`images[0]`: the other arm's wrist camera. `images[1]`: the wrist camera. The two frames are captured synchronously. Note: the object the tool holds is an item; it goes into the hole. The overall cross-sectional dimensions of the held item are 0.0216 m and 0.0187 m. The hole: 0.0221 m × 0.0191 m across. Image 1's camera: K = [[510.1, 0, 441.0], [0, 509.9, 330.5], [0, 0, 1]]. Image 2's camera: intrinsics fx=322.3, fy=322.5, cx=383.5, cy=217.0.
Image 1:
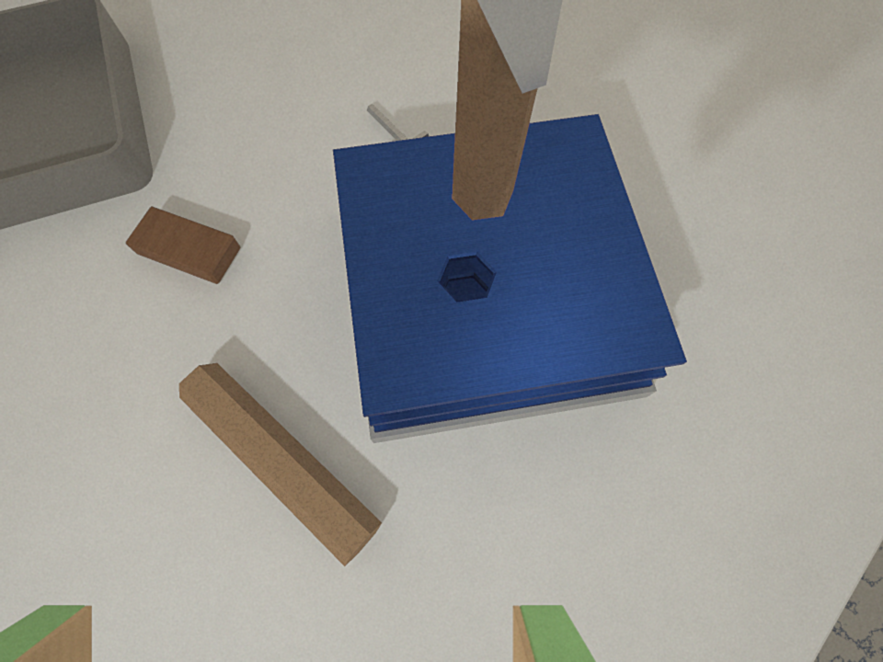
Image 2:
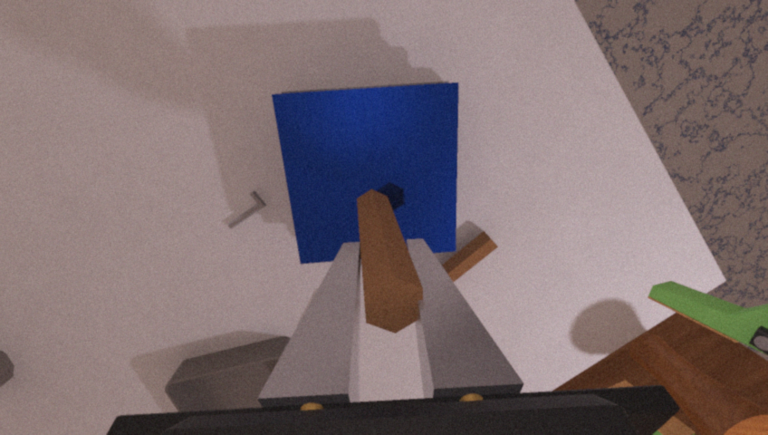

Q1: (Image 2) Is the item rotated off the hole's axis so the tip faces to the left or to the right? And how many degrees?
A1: 2° left
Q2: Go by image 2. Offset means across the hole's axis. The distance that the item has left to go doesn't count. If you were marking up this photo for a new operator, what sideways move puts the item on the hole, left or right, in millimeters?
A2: Right, 12.5 mm
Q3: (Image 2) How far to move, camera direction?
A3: 7.8 mm away from the camera.
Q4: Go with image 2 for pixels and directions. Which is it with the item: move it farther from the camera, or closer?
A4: Move it farther from the camera, 7.8 mm.
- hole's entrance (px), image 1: [467, 276]
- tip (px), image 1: [482, 194]
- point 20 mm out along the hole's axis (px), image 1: [469, 251]
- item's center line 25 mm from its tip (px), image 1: [489, 147]
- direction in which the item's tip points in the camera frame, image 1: [-0.01, 0.32, 0.95]
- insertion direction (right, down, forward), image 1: [0.00, 0.36, 0.93]
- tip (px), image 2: [372, 205]
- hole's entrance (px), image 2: [390, 198]
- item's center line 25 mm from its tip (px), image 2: [375, 219]
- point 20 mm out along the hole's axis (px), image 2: [392, 206]
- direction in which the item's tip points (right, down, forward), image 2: [-0.10, -0.34, 0.93]
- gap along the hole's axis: 34.3 mm
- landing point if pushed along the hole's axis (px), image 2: [371, 191]
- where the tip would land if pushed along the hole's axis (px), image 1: [476, 245]
